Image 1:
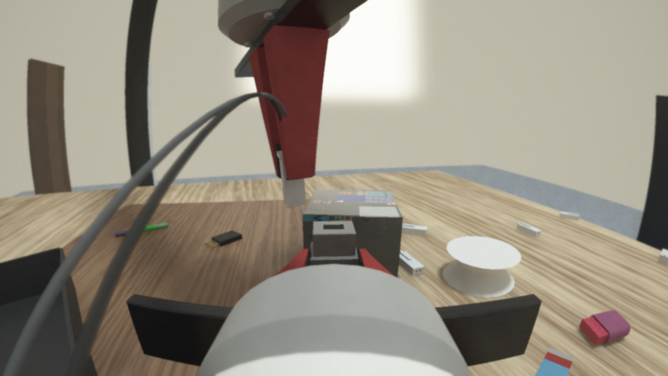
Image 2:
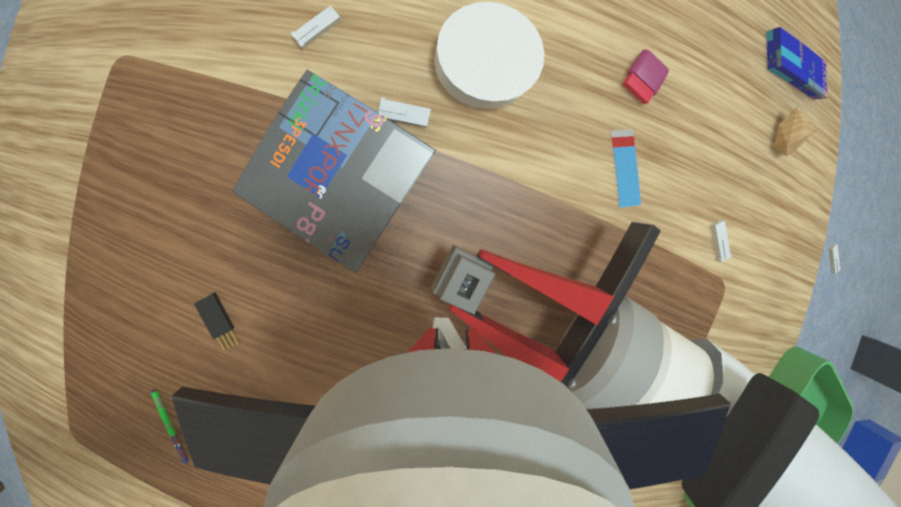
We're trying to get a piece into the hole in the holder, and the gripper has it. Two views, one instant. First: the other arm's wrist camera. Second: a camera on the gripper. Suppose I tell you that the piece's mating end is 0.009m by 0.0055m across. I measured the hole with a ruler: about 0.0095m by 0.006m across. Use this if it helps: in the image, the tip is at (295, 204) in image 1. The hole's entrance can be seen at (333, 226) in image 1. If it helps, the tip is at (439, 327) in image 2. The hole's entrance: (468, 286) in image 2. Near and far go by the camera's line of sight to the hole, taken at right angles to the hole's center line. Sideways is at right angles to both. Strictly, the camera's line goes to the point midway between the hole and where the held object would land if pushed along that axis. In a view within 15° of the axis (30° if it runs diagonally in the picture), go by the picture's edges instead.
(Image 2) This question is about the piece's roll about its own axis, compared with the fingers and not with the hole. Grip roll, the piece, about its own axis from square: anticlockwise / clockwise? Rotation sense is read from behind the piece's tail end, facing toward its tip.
Clockwise
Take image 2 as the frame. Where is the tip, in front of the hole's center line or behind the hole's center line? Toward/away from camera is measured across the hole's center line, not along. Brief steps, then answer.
Image 2: tip at (439, 327), hole at (468, 286)
Image 1: tip at (295, 204), hole at (333, 226)
Let g be the gap along the axis, d the offset away from image 2's camera, and s the offset to the right in image 2
s ≈ -16.6 mm
In image 2 it looks 7.1 mm out along the axis: 0.3 g + 0.94 d + 0.16 s = 7.1
In image 1 it looks 10.4 mm out along the axis: 0.93 g - 0.3 d - 0.23 s = 10.4
Solving: g = 9.5 mm, d = 7.4 mm
Final answer: Behind
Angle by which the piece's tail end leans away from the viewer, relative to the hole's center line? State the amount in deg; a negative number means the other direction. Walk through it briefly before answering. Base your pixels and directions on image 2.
Tip at (439, 327)
10 mm back along its center line: (446, 340)
If it were straight, that would be at (442, 337)
The difference has a component of 4.4 px away from the viewer
At about 2.58 px/mm, that's 4.4 / 2.58 = 1.7 mm
Its tail end leans asin(1.7 / 10) = 10° that way, so its tip points toward the viewer
Final answer: +10
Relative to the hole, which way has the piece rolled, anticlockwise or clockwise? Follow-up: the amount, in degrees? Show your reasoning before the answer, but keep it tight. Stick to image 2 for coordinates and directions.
Across its tip, its midline runs from (432, 327) to (446, 328)
Matched to the hole, that would run from (433, 325) to (445, 330)
So it's rolled about 20° anticlockwise
Final answer: Anticlockwise, 20°
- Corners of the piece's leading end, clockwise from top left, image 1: (284, 203), (302, 199), (306, 204), (287, 208)
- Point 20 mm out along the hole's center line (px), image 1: (333, 184)
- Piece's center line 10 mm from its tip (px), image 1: (293, 184)
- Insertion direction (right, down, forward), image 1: [0.00, 0.97, 0.25]
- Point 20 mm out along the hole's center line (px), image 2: (477, 301)
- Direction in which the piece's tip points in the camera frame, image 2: [-0.26, -0.29, 0.92]
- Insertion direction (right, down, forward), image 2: [-0.12, -0.17, 0.98]
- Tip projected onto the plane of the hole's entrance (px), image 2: (437, 319)
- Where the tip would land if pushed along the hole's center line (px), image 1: (296, 223)
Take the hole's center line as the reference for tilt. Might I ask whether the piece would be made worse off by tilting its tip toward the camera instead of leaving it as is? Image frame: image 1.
No
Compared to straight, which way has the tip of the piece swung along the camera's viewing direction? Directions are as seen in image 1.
Away from the camera
